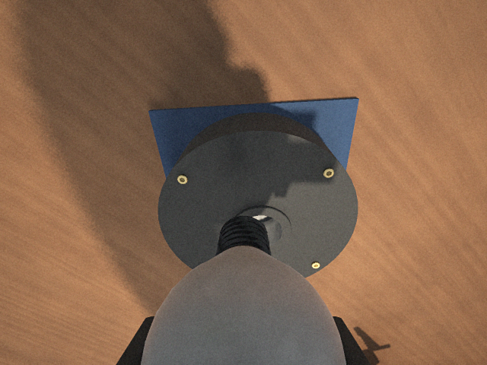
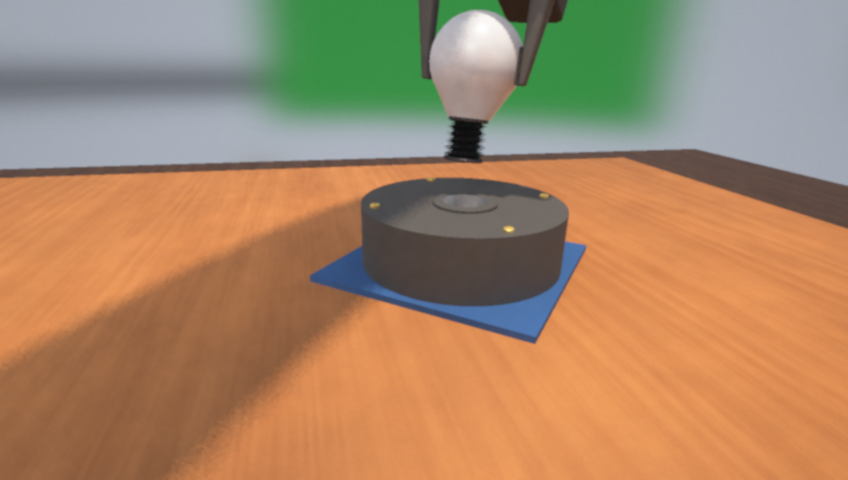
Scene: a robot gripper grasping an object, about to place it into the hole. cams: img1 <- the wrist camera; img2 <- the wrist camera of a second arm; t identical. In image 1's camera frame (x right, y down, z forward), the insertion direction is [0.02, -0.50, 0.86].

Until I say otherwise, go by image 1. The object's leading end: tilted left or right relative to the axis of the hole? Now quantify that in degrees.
1° left
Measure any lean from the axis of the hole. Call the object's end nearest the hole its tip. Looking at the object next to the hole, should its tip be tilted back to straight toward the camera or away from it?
Its tip should be tilted back toward the camera.
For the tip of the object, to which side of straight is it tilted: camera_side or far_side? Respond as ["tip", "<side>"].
["tip", "far_side"]
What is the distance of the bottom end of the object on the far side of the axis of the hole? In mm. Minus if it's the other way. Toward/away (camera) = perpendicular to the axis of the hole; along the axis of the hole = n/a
-16.5
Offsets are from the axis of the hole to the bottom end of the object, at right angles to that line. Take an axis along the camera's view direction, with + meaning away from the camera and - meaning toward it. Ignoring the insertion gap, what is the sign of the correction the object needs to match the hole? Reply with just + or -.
+
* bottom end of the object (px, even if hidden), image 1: (243, 235)
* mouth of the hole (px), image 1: (260, 232)
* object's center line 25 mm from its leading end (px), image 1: (243, 269)
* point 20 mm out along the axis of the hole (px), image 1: (262, 256)
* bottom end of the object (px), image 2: (462, 160)
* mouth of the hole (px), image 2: (465, 200)
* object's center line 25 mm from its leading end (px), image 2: (468, 120)
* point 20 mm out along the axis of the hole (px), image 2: (467, 168)
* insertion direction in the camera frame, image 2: [-0.02, 0.93, 0.37]
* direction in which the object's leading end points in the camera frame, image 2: [-0.12, 0.96, 0.25]
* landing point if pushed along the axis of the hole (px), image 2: (461, 192)
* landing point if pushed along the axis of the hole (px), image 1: (244, 212)
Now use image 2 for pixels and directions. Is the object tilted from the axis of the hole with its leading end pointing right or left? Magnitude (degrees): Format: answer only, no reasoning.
5° left
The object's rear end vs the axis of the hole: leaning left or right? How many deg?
5° right
